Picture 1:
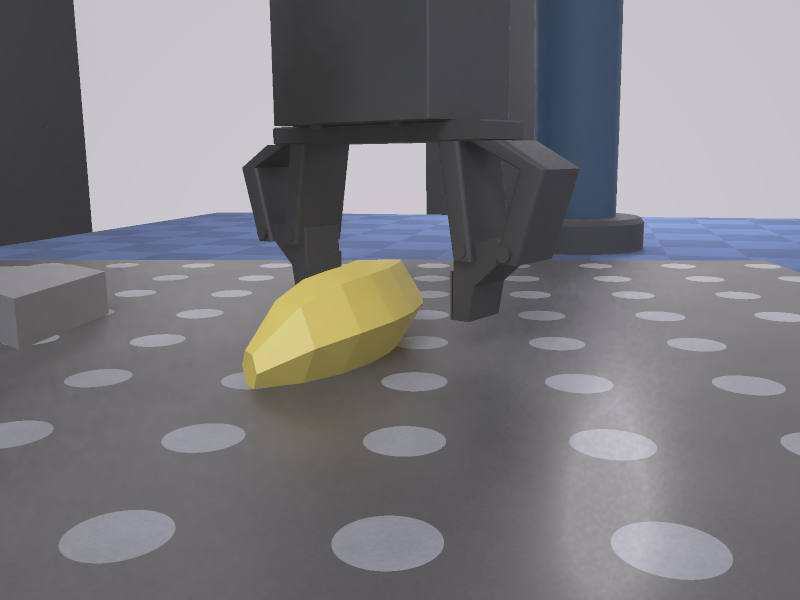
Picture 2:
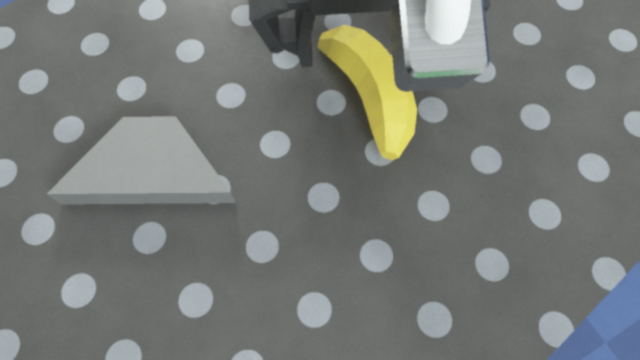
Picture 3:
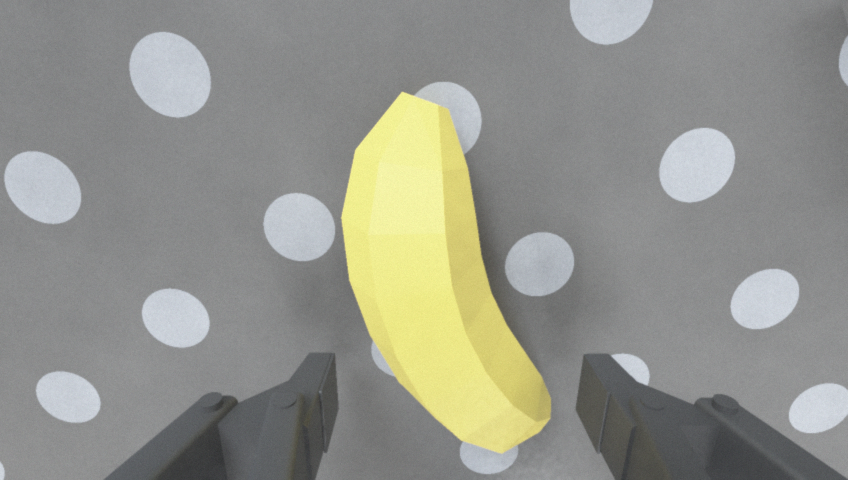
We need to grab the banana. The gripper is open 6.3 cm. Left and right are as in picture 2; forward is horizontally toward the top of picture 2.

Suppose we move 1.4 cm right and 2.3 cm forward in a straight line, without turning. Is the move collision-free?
No
